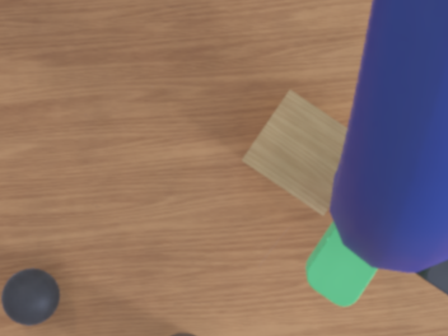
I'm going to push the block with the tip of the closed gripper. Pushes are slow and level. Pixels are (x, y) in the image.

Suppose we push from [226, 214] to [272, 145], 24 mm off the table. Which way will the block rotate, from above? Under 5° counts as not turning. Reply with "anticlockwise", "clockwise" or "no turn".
clockwise

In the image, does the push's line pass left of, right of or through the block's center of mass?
Left of it

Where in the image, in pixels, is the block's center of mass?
[306, 153]

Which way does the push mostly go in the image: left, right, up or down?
up
